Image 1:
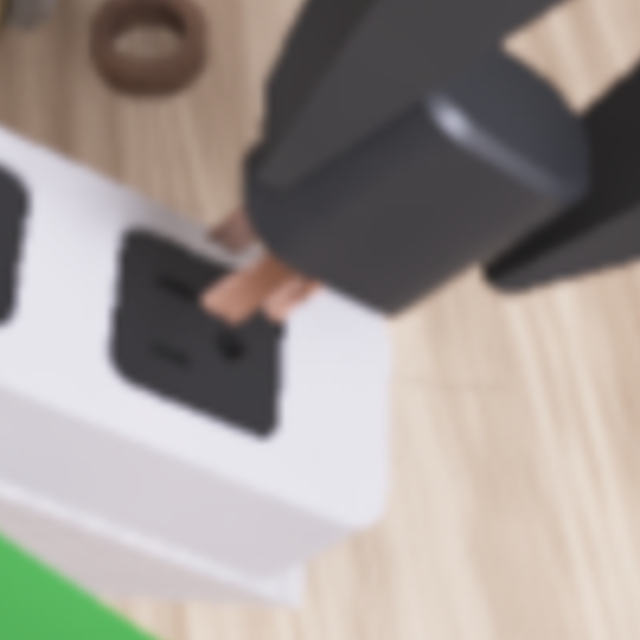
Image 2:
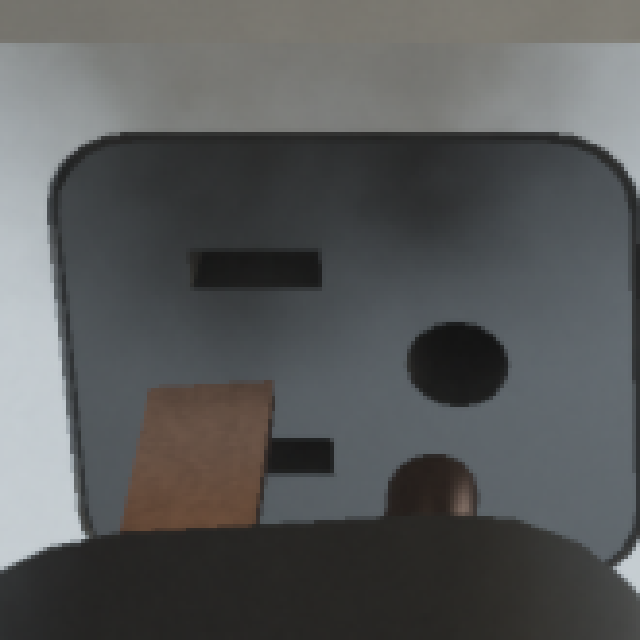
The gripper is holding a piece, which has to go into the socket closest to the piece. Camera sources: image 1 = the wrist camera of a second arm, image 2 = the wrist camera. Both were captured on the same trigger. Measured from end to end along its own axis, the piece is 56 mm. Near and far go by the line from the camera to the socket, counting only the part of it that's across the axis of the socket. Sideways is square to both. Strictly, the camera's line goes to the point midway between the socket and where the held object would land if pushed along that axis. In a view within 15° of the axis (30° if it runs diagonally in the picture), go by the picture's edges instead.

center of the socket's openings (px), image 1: (200, 332)
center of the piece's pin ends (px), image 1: (244, 292)
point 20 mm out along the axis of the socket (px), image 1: (274, 275)
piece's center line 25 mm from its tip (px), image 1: (356, 210)
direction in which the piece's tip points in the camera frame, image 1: [-0.62, 0.45, 0.65]
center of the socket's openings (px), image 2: (353, 364)
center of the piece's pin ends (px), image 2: (319, 494)
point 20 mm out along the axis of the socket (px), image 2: (297, 616)
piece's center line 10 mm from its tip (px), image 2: (307, 616)
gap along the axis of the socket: 12.3 mm
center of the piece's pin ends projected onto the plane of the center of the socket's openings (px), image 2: (351, 348)
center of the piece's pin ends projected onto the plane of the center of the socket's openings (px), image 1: (200, 326)
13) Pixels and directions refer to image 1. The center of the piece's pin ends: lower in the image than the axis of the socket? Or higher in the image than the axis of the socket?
higher
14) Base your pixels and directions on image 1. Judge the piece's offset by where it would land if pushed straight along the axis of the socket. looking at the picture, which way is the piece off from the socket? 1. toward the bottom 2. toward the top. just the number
2
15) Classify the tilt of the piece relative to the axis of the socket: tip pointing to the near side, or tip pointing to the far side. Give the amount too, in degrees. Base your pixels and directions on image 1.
7° to the near side
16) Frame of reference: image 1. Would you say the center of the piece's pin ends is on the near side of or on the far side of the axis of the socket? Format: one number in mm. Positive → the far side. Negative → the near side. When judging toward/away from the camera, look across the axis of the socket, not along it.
0.9
